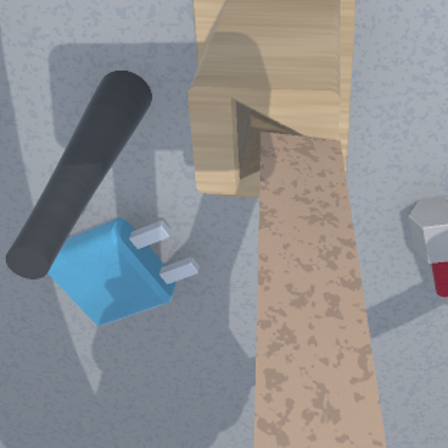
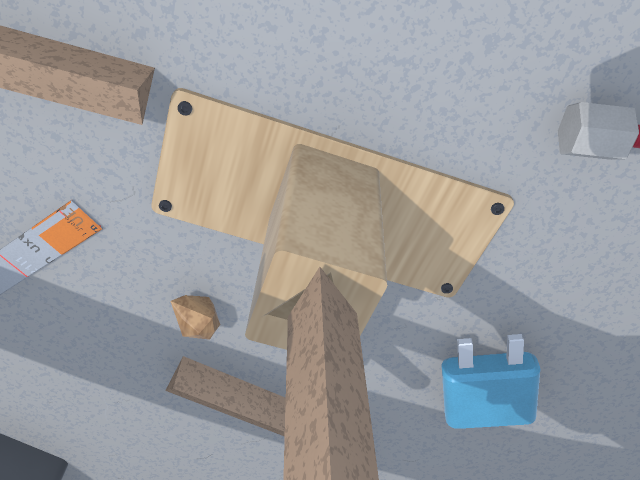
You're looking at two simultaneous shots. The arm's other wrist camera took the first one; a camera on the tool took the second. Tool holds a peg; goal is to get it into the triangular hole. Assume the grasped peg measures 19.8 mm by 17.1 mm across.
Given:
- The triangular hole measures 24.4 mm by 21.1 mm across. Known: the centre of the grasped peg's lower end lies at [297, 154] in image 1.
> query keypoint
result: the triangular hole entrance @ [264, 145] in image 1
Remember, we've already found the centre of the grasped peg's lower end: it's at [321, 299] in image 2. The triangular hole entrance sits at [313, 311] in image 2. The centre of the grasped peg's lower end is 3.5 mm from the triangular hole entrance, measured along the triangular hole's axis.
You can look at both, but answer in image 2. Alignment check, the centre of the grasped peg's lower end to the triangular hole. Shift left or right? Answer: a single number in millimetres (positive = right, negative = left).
-2
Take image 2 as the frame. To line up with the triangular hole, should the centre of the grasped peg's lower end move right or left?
left
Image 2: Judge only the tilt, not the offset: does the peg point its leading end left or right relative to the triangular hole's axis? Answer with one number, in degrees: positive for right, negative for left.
-4
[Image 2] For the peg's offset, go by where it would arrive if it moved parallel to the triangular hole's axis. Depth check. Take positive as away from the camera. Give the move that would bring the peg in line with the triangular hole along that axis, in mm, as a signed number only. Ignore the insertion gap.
+8
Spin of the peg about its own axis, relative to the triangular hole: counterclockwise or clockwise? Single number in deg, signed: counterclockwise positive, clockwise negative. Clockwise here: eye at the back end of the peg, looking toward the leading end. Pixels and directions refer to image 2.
21
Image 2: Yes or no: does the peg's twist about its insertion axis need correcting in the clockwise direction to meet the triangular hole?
Yes
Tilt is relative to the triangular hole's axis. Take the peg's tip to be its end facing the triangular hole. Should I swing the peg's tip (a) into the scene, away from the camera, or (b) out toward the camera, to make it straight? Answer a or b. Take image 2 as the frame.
b
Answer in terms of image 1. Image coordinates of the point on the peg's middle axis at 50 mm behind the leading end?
[306, 325]
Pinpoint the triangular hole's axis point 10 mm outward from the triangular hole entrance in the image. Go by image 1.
[260, 168]
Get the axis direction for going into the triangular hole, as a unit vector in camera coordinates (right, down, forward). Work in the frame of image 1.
[0.06, -0.49, 0.87]
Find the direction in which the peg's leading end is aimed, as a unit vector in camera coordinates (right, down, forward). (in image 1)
[-0.03, -0.54, 0.84]
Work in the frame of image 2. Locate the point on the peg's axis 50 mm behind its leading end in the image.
[329, 451]
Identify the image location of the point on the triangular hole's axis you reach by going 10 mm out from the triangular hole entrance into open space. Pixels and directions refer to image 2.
[310, 336]
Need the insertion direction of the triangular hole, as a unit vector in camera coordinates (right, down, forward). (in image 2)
[0.05, -0.60, 0.80]
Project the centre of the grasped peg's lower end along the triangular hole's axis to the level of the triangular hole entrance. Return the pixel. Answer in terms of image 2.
[322, 291]
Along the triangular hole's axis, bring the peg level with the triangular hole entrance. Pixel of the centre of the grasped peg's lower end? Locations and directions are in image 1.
[297, 146]
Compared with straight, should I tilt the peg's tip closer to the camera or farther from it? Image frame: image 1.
Farther from the camera.
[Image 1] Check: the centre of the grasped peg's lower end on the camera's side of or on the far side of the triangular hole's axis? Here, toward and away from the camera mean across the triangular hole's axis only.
camera's side
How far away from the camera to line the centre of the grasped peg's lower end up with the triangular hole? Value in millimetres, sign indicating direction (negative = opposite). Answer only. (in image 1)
1
